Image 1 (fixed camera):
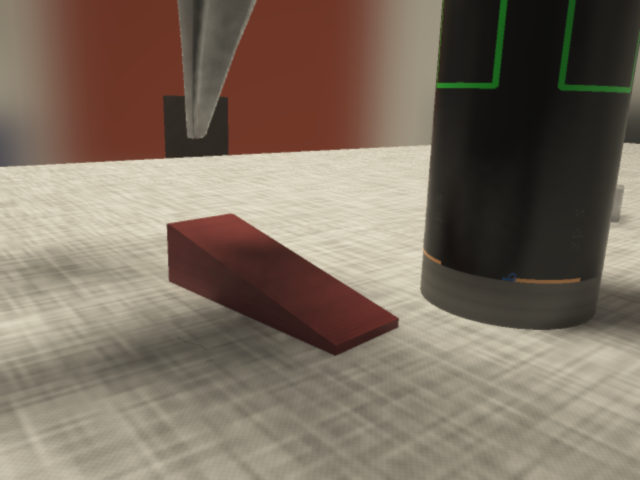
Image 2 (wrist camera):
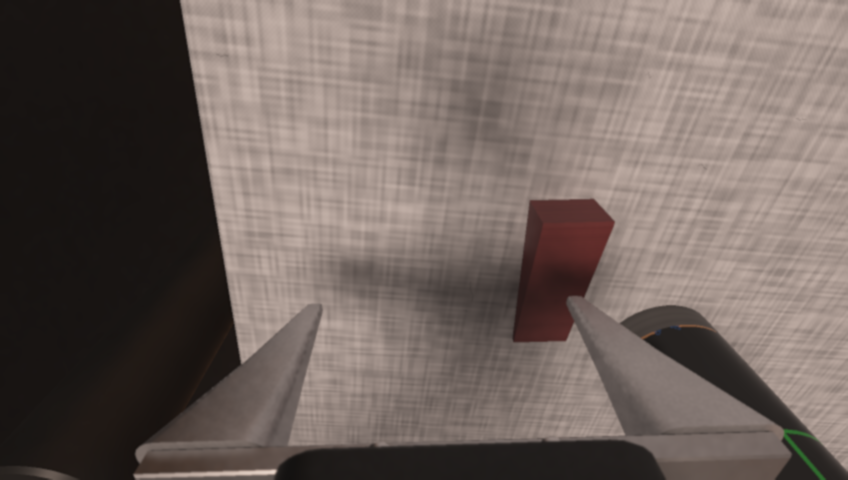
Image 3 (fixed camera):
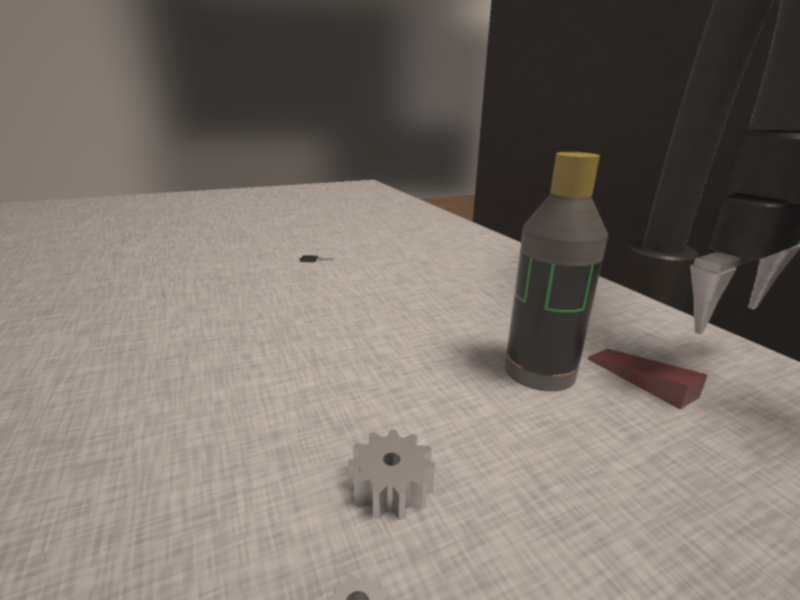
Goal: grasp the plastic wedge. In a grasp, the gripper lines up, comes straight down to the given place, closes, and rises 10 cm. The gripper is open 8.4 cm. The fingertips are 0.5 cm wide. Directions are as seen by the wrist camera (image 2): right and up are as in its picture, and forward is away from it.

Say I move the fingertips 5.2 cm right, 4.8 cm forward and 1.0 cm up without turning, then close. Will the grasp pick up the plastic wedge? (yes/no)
yes

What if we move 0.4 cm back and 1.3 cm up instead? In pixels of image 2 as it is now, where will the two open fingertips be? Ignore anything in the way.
(320, 272) and (572, 265)

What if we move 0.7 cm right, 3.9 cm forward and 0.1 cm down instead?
(361, 294) and (552, 289)

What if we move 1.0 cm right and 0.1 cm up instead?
(352, 303) and (596, 296)

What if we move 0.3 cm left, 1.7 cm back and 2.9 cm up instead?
(298, 221) and (575, 214)

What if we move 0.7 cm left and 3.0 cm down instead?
(301, 394) and (545, 387)

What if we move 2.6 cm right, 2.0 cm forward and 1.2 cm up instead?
(402, 269) and (615, 263)
